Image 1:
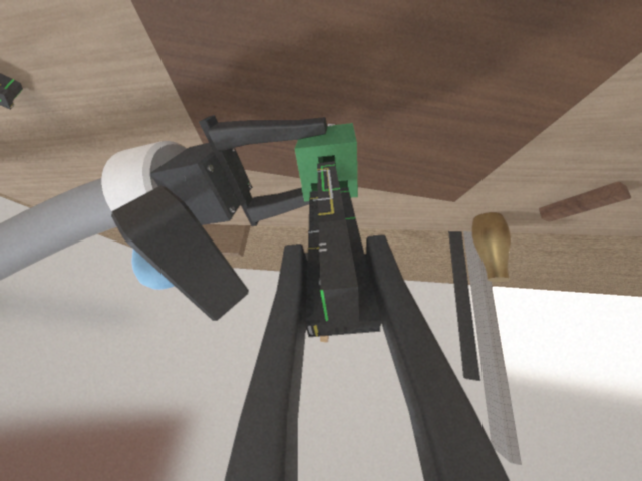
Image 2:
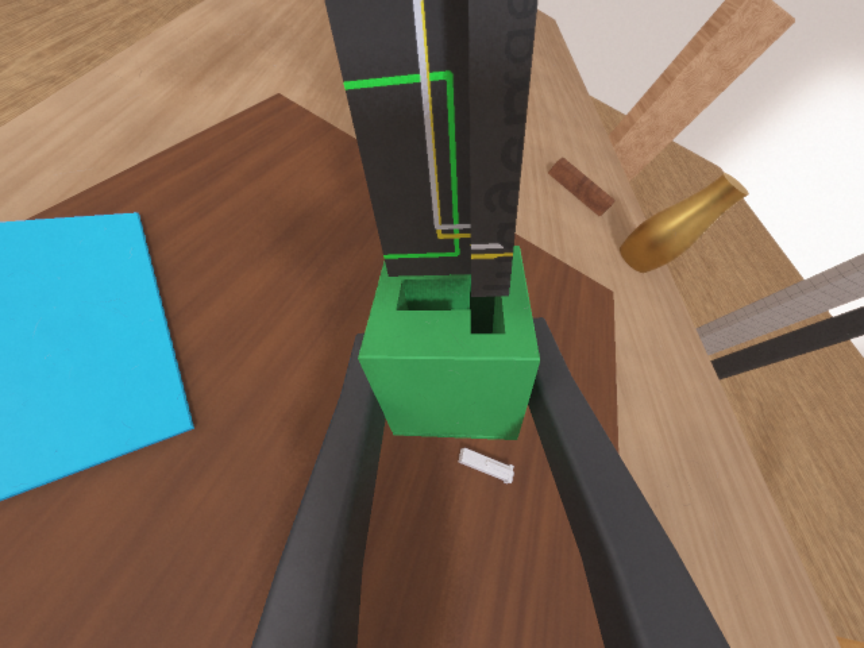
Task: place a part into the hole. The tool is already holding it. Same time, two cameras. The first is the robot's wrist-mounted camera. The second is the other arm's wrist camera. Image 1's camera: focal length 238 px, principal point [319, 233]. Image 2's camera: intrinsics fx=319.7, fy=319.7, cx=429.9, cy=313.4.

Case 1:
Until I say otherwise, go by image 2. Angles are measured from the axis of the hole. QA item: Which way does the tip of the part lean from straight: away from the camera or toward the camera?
The tip leans 4.2° toward the camera.

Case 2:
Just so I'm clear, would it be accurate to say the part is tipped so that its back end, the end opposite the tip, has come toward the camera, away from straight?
No

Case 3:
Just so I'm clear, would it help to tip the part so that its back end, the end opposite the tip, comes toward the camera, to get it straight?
Yes
